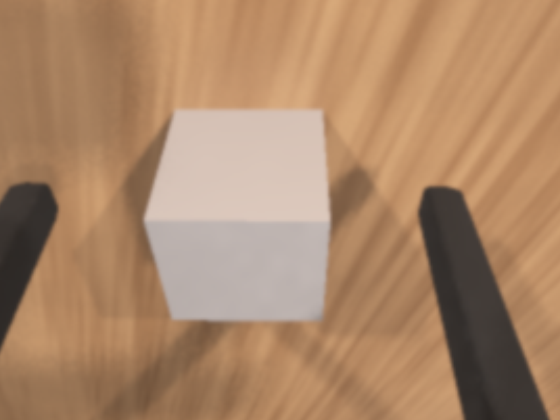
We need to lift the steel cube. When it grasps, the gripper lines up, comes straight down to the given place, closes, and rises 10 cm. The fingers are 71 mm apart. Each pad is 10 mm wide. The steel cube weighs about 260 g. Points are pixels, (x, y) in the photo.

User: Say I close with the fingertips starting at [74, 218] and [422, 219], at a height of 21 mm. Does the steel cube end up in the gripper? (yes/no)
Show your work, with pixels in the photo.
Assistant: Way in: clear.
The fingers overlap it by 11 mm from their tips.
Width at the pads: 31 mm
Once gripped, the pads press on it head-on.
Weight: about 260 g
Center of mass: [247, 213], 4 mm horizontally from the middle of where it's gripped
The pads can hold that.
Answer: yes
